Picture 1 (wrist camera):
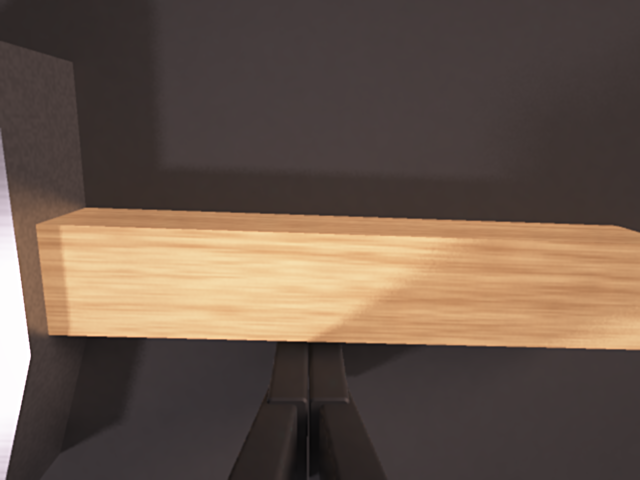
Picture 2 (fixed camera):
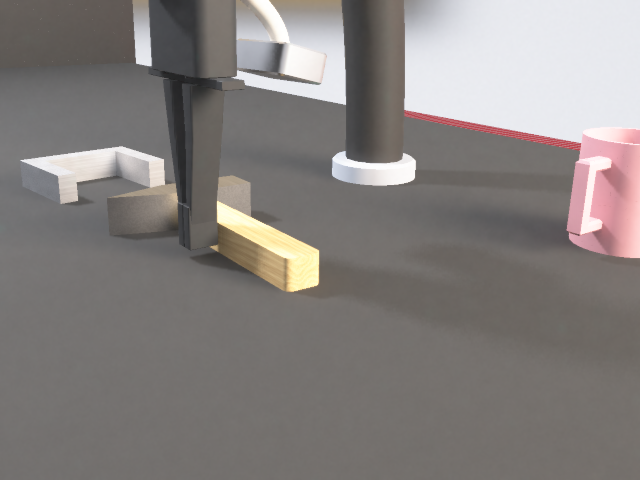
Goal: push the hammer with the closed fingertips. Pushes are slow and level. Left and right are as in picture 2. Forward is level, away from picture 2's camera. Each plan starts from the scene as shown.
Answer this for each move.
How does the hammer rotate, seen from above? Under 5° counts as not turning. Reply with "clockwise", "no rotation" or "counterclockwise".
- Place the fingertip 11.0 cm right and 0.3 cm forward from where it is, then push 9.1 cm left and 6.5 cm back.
clockwise
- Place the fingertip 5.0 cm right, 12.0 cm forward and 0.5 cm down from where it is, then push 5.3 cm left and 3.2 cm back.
no rotation
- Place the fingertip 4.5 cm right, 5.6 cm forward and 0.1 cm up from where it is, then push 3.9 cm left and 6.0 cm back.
clockwise
